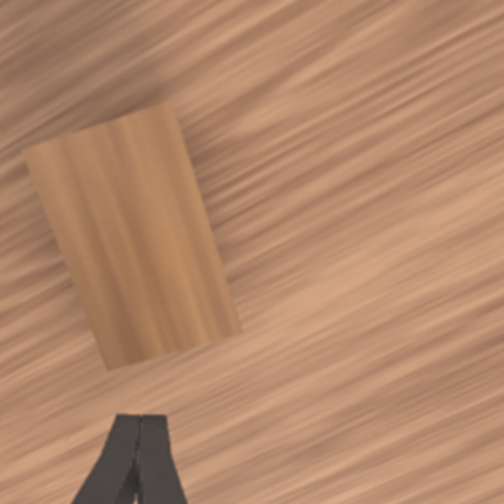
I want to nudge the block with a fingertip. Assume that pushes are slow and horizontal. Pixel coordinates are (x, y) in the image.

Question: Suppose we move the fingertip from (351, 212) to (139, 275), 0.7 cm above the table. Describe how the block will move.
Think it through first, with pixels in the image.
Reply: In the image, it goes mostly left.
The center of mass is at (142, 231). Projected to the push's height, it's at (144, 225).
The push's line passes below the center of mass.
Pushing left, below the center of mass, turns it clockwise.
Answer: It slides, and turns clockwise by about 50° (seen from above).
